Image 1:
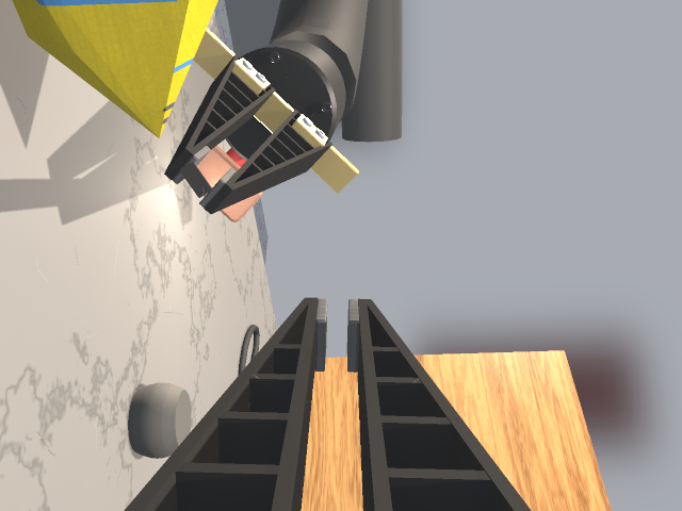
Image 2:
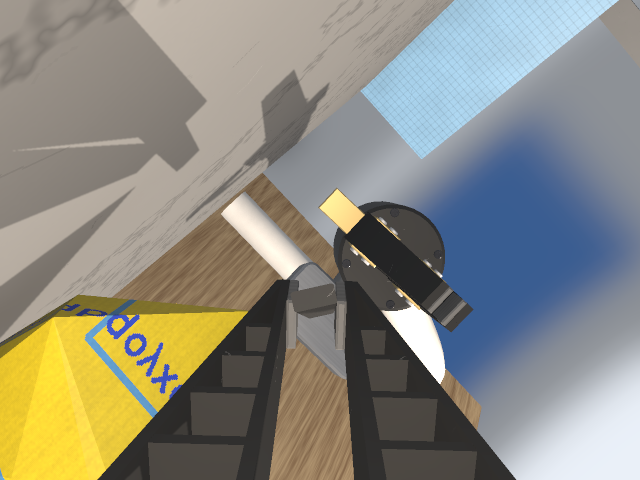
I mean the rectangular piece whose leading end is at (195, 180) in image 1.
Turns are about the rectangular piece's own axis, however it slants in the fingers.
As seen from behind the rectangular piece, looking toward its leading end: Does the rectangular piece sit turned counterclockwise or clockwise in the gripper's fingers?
Counterclockwise
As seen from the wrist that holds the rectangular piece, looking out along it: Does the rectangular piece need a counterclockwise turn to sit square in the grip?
No
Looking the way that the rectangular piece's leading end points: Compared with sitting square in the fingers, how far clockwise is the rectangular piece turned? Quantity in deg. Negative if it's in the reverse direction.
-14
